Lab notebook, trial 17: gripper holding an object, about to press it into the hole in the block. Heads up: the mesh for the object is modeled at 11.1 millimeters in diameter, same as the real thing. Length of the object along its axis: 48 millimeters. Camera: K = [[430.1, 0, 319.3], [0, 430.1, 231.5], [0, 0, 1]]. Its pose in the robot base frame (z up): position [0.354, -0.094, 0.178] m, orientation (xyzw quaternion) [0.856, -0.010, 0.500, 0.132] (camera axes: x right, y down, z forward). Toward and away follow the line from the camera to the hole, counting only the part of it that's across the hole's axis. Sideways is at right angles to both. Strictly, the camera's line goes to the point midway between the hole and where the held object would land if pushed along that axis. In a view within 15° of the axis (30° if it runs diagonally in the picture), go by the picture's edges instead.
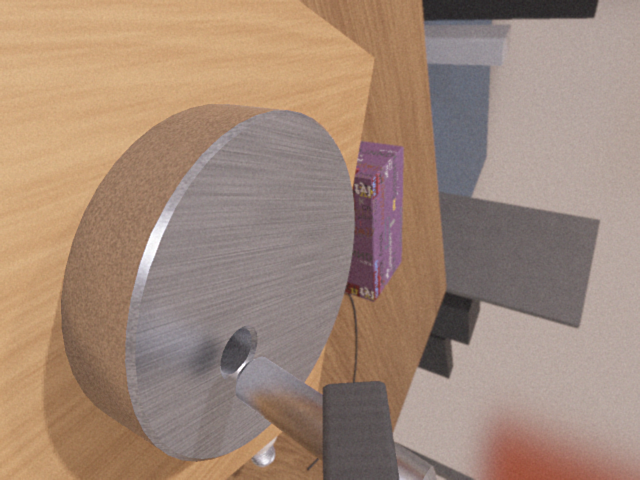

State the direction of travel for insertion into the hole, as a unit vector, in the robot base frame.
[0.00, 0.00, -1.00]
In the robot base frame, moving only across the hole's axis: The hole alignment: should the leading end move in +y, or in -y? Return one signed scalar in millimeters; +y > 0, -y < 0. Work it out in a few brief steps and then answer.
Move down in the image ≈ -3.9 mm, along [-0.61, -0.79, 0.00]
Move away from the camera ≈ 2.2 mm, along [0.79, -0.61, 0.00]
y: -3.9 × -0.79 + 2.2 × -0.61 = 1.7 mm
Answer: 1.7
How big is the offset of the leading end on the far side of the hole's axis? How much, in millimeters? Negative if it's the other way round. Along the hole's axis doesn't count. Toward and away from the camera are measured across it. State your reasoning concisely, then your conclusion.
Leading end at (247, 374), hole at (239, 352)
Gap along the axis ≈ 6.0 mm
Pushed straight in, it lands at (228, 365)
Its miss has a component of 4.7 px toward the camera
Scale that way ≈ 2.14 px/mm
Offset = 4.7 / 2.14 = 2.2 mm
Answer: -2.2
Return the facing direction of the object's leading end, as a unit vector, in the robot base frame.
[0.10, 0.09, -0.99]
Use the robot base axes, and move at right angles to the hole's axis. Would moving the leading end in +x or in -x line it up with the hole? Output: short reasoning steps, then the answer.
Move down in the image ≈ -3.9 mm, along [-0.61, -0.79, 0.00]
Move away from the camera ≈ 2.2 mm, along [0.79, -0.61, 0.00]
x: -3.9 × -0.61 + 2.2 × 0.79 = 4.1 mm
Answer: +x
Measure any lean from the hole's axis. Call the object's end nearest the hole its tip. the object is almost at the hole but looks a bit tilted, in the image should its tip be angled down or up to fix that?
its tip should be angled down.
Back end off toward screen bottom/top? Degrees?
Toward screen bottom, 8°
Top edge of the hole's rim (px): (250, 330)
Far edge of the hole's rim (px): (250, 358)
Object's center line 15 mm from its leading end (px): (294, 407)
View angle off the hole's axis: 58°
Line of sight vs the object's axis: 59°
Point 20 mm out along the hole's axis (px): (305, 382)
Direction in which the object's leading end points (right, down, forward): [-0.79, -0.32, 0.52]
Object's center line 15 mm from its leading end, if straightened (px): (298, 398)
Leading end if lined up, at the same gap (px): (258, 361)
